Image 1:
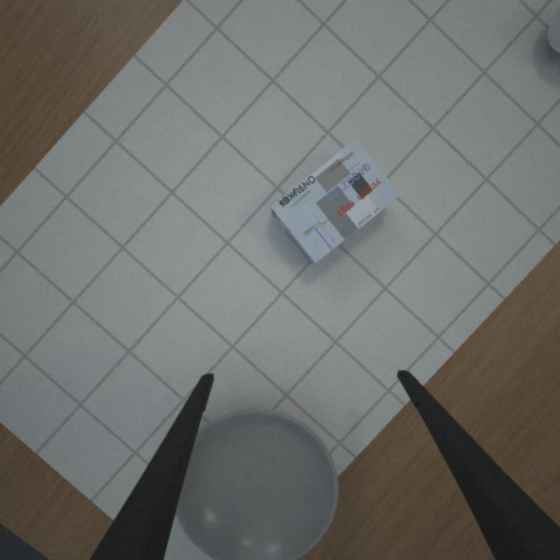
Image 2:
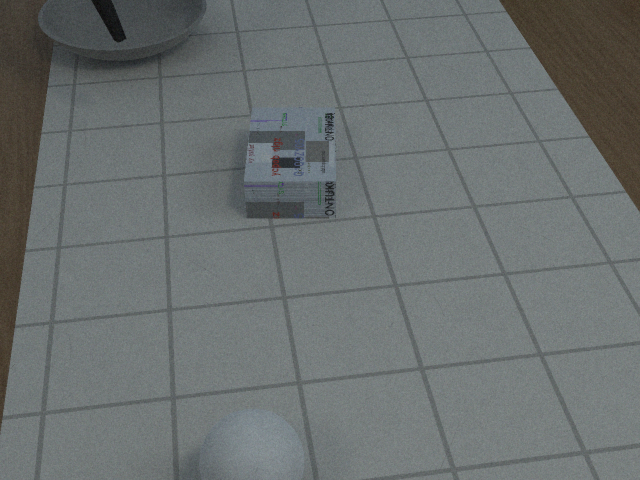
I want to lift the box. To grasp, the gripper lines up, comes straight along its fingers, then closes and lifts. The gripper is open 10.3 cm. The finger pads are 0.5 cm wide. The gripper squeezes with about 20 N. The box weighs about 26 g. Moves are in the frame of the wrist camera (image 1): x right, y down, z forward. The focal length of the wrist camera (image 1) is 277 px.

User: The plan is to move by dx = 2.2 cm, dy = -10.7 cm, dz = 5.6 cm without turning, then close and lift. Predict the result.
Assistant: It's held firmly, and lifts cleanly.
